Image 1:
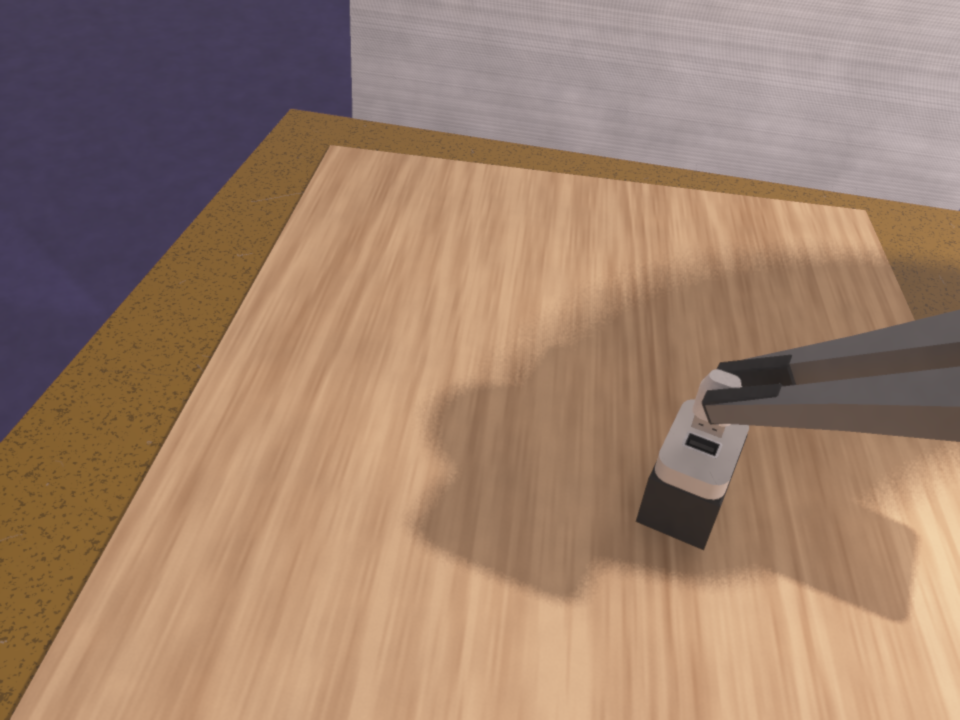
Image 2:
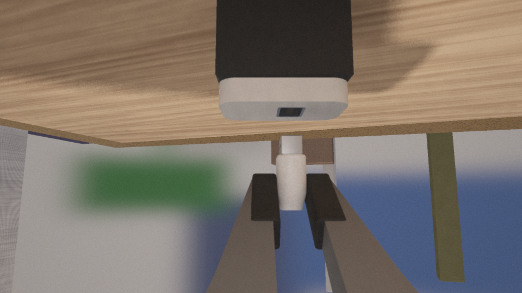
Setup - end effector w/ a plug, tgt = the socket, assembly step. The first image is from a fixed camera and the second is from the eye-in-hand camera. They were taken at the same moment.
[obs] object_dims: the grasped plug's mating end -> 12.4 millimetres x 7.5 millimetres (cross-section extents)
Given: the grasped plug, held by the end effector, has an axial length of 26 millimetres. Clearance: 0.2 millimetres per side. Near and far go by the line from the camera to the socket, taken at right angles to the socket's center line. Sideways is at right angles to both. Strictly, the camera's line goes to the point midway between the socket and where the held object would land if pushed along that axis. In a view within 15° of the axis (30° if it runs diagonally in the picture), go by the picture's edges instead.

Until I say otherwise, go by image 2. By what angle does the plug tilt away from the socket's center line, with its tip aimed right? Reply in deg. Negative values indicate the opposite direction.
0
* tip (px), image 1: (708, 427)
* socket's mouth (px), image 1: (702, 444)
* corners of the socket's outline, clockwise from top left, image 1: (689, 432), (720, 444), (715, 456), (684, 444)
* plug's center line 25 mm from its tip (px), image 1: (724, 380)
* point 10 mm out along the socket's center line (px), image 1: (708, 427)
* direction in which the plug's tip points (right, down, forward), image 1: [-0.07, 0.76, 0.64]
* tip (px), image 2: (290, 137)
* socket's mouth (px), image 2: (290, 112)
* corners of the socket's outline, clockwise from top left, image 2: (280, 107), (303, 107), (299, 116), (278, 116)
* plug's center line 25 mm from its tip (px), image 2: (291, 206)
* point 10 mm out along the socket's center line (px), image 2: (290, 138)
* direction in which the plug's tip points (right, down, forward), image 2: [0.00, -0.99, 0.14]
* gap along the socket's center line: 9.8 mm
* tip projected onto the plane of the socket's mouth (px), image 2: (289, 112)
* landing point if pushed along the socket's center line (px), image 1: (702, 444)

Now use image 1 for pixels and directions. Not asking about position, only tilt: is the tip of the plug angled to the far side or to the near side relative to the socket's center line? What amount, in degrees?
0 deg
